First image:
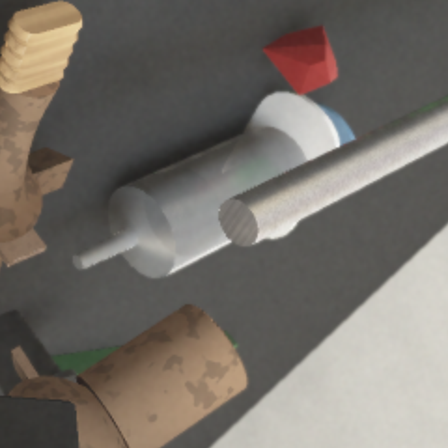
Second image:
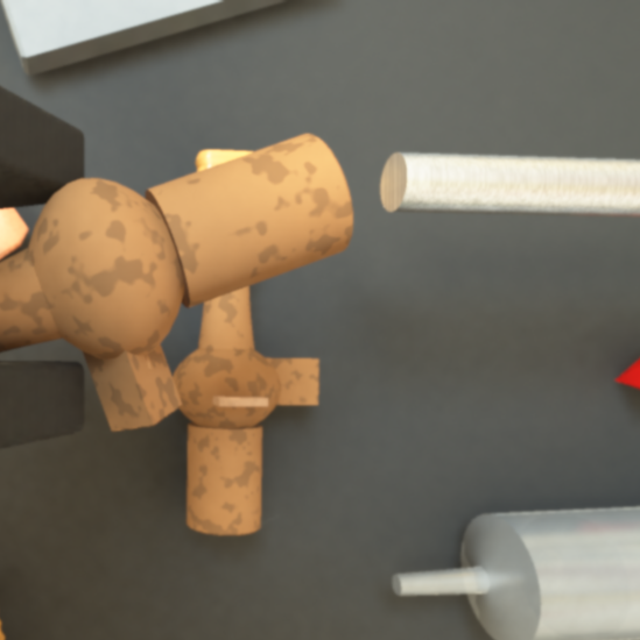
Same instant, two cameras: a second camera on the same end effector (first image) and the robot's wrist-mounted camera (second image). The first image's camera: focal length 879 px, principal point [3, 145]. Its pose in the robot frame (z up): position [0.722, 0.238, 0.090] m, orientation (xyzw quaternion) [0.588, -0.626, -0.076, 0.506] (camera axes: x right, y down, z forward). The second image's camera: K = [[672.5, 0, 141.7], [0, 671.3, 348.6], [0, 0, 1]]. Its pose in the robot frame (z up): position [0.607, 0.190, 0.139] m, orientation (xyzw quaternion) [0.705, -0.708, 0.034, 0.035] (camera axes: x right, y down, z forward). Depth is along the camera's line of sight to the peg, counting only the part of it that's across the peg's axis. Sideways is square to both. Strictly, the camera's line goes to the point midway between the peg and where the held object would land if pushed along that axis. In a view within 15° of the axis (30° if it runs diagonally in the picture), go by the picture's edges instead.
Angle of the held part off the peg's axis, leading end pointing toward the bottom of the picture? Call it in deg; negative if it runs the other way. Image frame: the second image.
-20

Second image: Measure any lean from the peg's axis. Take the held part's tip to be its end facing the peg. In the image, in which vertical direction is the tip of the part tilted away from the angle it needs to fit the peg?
Up

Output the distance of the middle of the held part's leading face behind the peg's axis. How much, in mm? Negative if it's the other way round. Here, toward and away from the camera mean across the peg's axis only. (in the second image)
-13.2

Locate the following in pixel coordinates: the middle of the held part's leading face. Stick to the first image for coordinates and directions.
[215, 345]

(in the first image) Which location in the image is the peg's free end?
[237, 222]

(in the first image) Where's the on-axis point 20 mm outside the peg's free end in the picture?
[138, 272]

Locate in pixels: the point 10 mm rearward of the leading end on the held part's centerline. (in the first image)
[156, 385]

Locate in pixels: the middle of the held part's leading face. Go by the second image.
[323, 193]

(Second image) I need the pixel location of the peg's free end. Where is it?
[393, 182]

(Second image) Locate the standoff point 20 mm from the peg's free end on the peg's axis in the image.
[243, 178]

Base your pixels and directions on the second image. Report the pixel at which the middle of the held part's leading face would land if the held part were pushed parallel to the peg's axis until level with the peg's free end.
[446, 196]

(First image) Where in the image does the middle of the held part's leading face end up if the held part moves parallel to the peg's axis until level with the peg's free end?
[283, 305]
